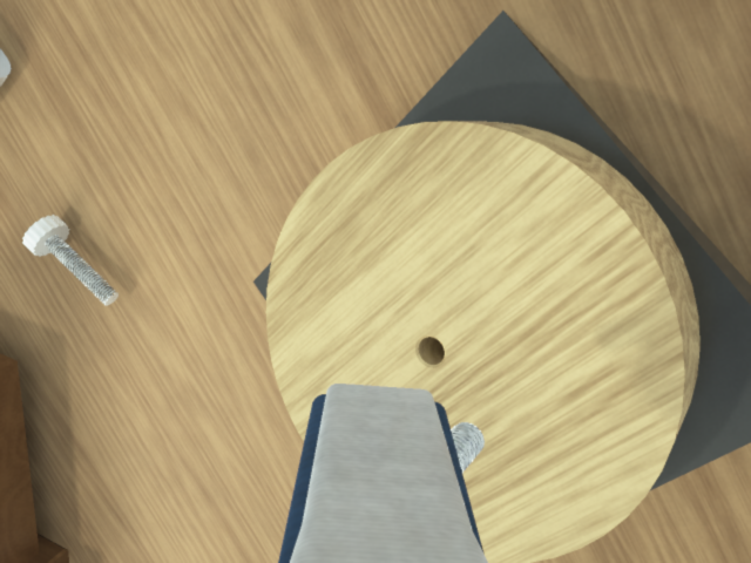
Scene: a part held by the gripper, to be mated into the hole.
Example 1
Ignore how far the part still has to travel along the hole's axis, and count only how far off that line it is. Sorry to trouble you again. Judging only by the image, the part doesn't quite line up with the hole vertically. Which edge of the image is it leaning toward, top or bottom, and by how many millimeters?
Bottom, 1.2 mm
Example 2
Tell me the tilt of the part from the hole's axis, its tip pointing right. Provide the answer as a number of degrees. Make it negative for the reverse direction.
-1
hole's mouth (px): [430, 351]
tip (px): [468, 437]
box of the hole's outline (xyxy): [417, 337, 443, 365]
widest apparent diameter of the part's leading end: 35 px
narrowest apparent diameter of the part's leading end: 27 px
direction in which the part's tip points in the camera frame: [0.52, -0.26, 0.81]
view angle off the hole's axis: 32 degrees
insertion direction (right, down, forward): [0.53, -0.20, 0.82]
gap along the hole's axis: 27.1 mm
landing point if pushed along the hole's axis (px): [532, 378]
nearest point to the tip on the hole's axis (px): [350, 399]
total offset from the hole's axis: 20.1 mm
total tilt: 4 degrees
